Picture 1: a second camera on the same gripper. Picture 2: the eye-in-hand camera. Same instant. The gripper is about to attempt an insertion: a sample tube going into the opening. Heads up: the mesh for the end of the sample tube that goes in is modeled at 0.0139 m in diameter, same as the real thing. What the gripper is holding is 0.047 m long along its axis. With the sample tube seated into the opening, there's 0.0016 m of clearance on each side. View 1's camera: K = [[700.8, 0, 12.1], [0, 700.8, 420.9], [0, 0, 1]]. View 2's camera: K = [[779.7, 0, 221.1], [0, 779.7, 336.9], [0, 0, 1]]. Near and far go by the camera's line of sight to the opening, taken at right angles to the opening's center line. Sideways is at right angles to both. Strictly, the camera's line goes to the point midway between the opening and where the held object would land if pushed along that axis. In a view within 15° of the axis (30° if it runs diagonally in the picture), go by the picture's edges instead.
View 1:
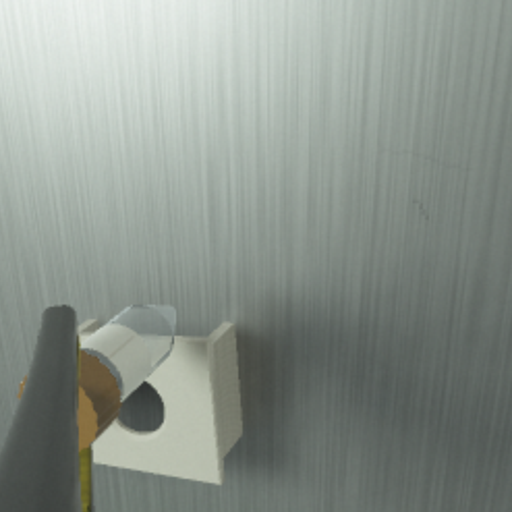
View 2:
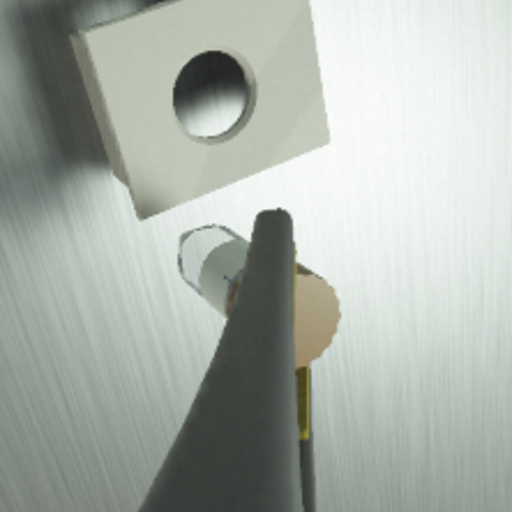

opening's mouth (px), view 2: (214, 96)
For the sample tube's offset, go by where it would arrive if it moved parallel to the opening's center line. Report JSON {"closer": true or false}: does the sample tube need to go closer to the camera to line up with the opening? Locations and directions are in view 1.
{"closer": false}
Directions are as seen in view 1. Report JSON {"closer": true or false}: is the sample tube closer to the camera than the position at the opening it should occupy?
{"closer": true}
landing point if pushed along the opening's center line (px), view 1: (171, 311)
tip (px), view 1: (169, 312)
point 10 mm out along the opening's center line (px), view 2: (236, 106)
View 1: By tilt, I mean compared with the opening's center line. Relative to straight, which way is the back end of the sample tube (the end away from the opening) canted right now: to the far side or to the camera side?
Far side
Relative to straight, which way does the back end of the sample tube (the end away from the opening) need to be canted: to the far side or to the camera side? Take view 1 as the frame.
Camera side
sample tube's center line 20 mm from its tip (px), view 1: (126, 350)
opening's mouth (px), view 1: (132, 407)
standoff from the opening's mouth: 1.1 mm
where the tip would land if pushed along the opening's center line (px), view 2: (184, 237)
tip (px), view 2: (186, 239)
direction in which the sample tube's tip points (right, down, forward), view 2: [-0.42, -0.40, 0.82]
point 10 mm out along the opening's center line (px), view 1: (113, 425)
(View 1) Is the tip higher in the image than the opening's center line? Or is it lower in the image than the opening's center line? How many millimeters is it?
higher, 11.2 mm
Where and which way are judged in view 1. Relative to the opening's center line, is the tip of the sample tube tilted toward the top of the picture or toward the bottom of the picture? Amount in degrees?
up, 1.3°
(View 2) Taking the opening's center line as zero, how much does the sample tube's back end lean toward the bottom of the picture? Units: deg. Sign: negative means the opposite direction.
-2.0
